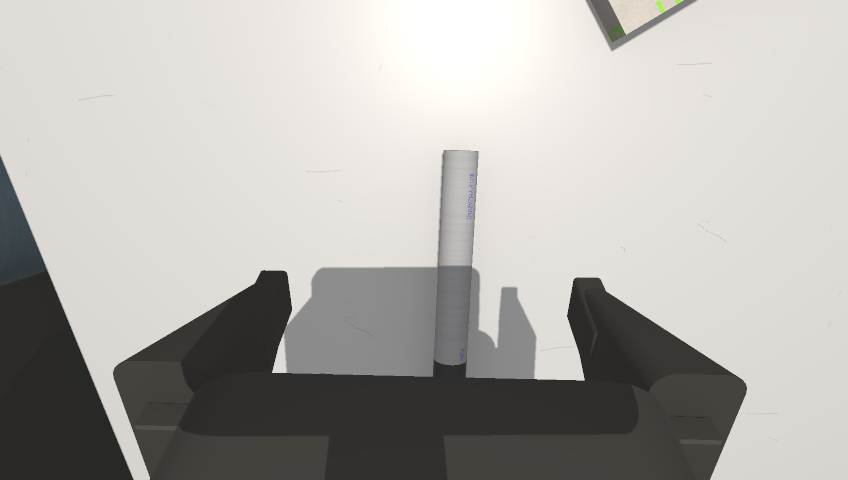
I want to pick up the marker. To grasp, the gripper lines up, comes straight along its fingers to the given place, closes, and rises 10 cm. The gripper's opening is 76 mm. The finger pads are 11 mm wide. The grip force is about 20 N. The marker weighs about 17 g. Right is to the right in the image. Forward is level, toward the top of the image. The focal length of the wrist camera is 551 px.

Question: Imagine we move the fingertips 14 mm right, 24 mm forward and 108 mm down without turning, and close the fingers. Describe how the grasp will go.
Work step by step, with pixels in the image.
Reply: Open fingertips: (378, 177) and (545, 180)
Their height above the table: 9 mm
Way in: clear.
The fingers overlap it by 9 mm from their tips.
Width at the pads: 15 mm
Once gripped, the pads press on it head-on.
Weight: about 17 g
Center of mass: (453, 299)
The pads can hold that.
Answer: It's held firmly, and lifts cleanly.

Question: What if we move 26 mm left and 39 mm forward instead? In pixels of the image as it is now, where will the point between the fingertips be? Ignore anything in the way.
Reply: (331, 149)

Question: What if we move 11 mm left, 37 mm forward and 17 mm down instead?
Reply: (390, 156)
